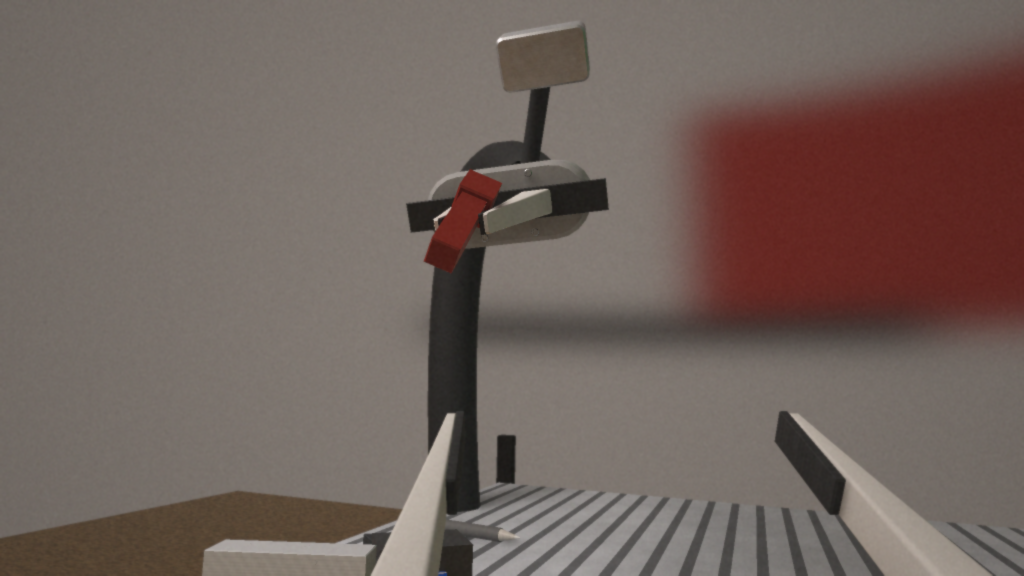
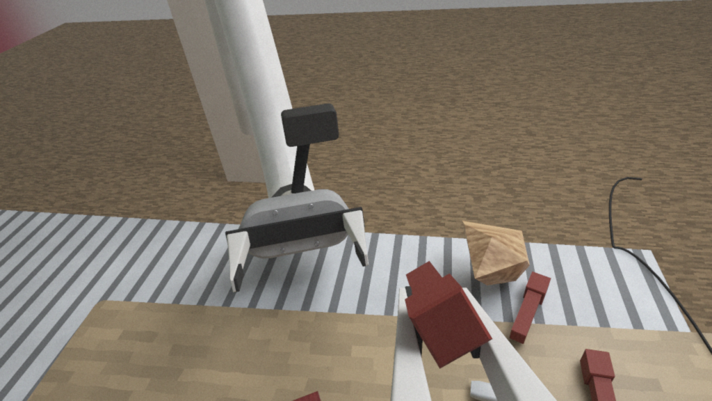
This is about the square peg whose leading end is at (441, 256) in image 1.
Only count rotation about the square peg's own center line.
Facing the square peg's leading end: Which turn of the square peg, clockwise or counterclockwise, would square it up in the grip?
Counterclockwise
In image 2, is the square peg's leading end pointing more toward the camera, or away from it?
Away
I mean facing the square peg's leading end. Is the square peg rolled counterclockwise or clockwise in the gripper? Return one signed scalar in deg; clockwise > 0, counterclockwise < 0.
+31
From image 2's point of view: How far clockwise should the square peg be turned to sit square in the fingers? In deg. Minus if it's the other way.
+31
